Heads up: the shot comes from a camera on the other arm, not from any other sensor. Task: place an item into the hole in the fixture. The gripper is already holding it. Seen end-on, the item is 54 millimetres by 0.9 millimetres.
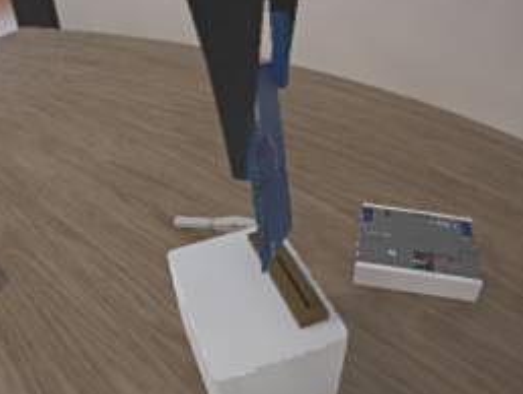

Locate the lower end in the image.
(278, 247)
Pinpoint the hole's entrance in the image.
(285, 269)
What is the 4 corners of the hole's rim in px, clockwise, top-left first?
(262, 237), (266, 235), (311, 307), (307, 308)
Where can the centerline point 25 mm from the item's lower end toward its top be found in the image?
(273, 198)
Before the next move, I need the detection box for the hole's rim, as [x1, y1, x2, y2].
[262, 235, 311, 308]
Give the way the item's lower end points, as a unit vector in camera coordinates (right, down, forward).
[0.15, 0.88, 0.45]
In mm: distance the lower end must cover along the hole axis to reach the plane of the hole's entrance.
11.0 mm
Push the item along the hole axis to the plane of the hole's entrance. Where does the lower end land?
(279, 264)
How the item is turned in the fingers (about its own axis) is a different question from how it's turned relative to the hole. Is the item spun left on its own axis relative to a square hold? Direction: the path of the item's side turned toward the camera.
no
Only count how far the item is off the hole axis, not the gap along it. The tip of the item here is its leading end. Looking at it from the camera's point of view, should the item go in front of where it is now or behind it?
front
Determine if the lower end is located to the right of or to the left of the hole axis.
left
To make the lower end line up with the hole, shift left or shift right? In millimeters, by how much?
right, 3.0 mm
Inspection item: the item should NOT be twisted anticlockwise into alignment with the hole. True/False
False
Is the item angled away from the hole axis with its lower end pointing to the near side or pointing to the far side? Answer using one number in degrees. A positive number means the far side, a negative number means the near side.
-17
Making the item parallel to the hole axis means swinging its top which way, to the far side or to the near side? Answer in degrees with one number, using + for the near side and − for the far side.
+17
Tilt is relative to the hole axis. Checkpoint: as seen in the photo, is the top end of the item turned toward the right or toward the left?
left
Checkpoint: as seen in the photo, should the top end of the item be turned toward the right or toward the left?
right
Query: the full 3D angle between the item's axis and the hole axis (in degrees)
18°
